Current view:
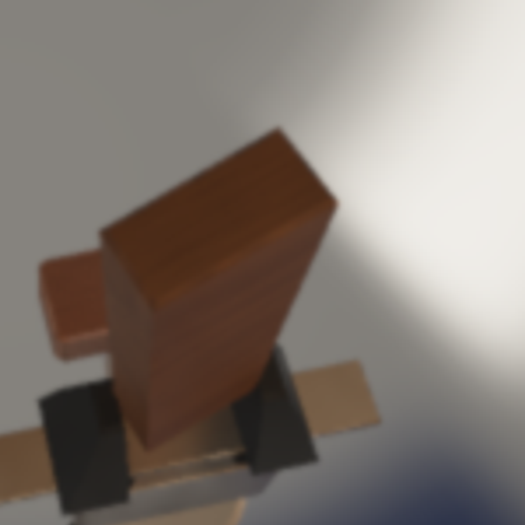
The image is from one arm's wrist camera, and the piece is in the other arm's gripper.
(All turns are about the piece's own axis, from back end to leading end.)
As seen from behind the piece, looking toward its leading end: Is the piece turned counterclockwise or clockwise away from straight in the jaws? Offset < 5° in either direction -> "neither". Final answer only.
Clockwise
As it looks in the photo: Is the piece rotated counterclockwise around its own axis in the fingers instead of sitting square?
Yes
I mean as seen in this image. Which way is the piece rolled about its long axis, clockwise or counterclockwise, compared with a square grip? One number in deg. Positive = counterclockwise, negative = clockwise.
18
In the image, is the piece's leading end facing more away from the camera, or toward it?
Toward
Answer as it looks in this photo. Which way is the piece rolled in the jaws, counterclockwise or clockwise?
Counterclockwise
